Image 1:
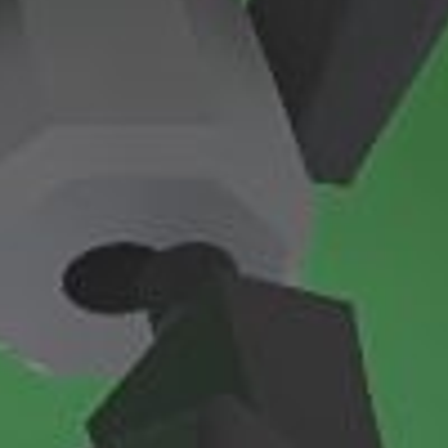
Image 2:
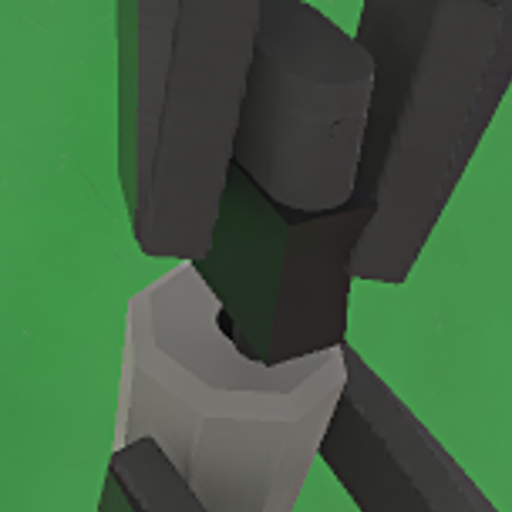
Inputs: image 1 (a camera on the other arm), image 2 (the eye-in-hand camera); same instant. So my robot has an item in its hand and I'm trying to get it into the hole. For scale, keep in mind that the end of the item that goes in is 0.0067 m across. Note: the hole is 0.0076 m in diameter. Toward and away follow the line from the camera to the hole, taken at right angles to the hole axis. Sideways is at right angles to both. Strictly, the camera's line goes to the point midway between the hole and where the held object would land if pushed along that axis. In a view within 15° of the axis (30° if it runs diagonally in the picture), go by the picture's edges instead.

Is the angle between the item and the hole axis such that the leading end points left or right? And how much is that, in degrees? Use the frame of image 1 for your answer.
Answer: 3° left
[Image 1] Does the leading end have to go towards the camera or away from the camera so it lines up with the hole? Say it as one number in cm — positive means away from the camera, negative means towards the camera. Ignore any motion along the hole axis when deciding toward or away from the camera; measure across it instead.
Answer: +0.32
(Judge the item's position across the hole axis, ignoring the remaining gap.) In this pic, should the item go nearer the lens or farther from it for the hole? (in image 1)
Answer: Farther
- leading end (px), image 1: (186, 272)
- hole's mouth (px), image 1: (118, 280)
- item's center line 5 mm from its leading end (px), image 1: (205, 333)
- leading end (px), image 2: (260, 342)
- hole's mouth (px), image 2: (248, 323)
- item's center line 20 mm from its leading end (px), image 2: (277, 218)
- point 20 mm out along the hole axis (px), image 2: (277, 202)
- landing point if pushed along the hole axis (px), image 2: (256, 357)
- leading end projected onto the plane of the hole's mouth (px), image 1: (179, 240)
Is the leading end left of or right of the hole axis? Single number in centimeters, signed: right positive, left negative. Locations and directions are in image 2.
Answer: +0.19
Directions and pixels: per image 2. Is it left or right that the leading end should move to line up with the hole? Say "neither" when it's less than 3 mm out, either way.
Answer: neither
